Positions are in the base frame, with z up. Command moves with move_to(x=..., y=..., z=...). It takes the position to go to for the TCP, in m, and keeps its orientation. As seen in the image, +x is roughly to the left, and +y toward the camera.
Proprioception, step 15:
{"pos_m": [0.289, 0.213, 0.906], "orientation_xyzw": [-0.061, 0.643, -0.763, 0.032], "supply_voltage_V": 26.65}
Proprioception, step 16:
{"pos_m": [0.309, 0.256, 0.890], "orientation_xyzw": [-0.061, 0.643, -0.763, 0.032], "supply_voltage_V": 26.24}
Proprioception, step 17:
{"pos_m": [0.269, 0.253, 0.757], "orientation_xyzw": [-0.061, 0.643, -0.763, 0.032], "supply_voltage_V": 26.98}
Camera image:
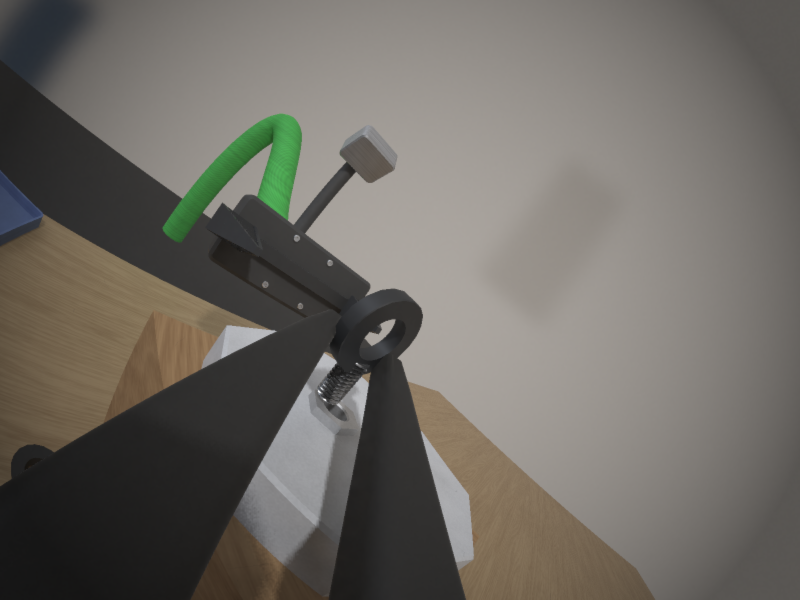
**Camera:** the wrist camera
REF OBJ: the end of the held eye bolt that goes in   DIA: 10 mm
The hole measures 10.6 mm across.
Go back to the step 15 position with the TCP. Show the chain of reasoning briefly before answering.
Now at [0.269, 0.253, 0.757]
Move by [0.020, -0.040, 0.149]
x: 0.269 + 0.020 = 0.289
y: 0.253 - 0.040 = 0.213
z: 0.757 + 0.149 = 0.906
So: move_to(x=0.289, y=0.213, z=0.906)
